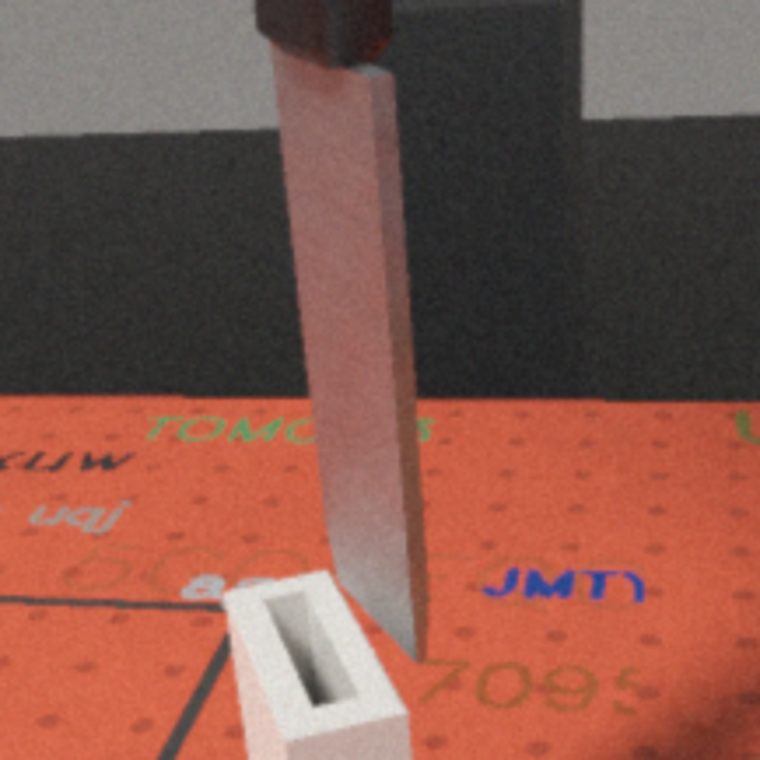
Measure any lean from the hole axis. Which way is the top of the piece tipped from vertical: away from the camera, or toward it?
toward
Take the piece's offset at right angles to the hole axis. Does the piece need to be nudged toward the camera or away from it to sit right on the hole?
Toward it
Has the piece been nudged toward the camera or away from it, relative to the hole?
Away from it
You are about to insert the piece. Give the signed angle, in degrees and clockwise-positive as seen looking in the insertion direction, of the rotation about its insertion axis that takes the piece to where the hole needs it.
+10°
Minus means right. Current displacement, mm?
-8.0 mm
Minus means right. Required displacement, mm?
8.0 mm
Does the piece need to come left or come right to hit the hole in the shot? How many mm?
Left, 8.0 mm
